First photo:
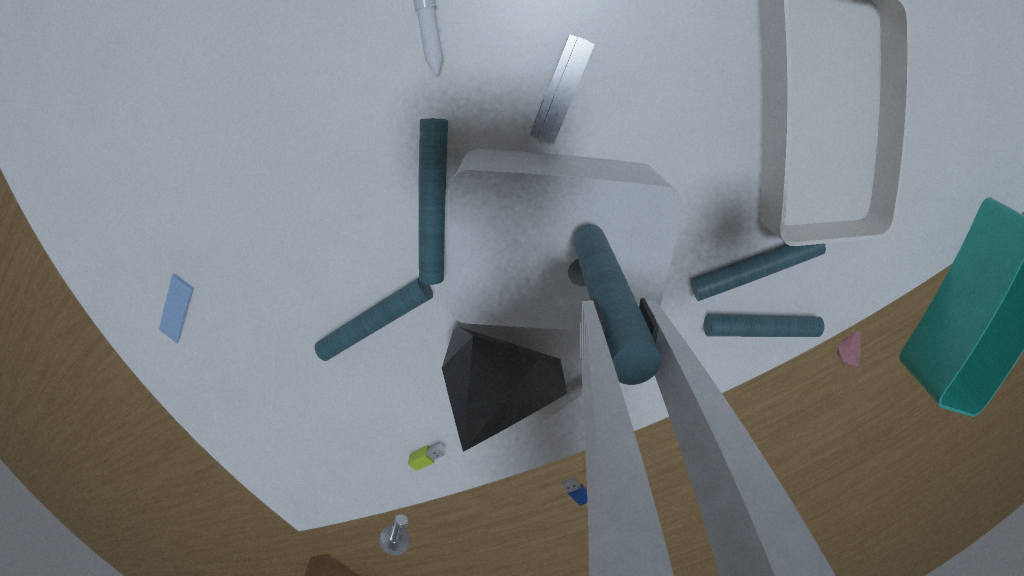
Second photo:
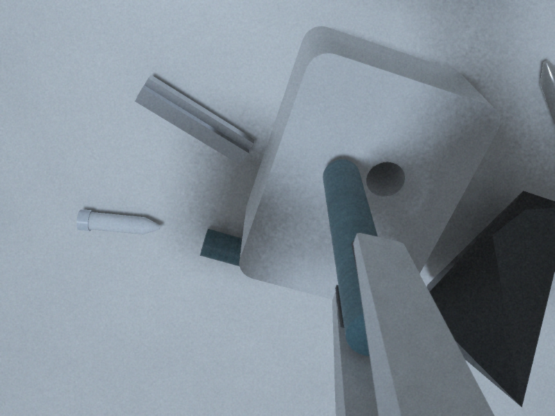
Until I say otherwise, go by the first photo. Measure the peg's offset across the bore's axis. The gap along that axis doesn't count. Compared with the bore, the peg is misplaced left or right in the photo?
Right
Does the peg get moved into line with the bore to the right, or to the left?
left
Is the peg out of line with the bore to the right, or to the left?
right
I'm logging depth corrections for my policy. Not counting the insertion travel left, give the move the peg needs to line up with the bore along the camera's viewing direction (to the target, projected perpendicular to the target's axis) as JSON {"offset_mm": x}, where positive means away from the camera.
{"offset_mm": 18.1}
